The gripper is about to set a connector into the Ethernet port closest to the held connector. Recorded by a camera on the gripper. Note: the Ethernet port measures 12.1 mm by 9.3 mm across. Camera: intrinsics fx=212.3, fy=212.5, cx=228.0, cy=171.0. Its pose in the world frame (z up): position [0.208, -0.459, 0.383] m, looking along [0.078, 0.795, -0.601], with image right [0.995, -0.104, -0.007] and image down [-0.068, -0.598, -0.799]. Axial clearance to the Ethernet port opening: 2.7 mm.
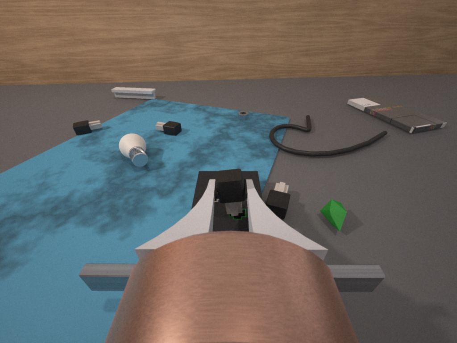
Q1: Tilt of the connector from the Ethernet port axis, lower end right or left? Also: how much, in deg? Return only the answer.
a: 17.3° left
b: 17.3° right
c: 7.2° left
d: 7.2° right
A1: d
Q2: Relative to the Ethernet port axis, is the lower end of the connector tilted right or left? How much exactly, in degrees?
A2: 7.2° right
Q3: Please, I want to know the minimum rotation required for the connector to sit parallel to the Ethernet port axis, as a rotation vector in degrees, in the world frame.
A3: [1, 7, 0]
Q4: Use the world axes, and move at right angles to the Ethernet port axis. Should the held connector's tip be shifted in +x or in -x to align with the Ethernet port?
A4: +x
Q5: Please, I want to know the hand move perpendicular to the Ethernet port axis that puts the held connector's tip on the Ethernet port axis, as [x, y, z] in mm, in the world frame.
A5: [2.1, -0.3, 0.0]
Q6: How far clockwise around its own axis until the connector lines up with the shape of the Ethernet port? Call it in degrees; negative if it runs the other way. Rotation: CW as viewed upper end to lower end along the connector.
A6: 0.0
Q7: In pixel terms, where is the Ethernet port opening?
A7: (237, 212)
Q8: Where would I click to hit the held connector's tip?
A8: (234, 210)
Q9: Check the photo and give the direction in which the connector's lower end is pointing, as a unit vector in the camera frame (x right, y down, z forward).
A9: [0.13, 0.80, 0.59]
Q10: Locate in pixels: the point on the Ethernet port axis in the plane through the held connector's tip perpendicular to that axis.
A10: (237, 210)
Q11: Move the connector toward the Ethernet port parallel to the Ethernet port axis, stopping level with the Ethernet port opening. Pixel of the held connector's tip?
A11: (234, 212)
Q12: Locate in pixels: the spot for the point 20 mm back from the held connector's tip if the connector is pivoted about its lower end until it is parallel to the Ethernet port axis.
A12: (235, 190)
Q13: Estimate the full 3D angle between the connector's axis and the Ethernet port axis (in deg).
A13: 7.2
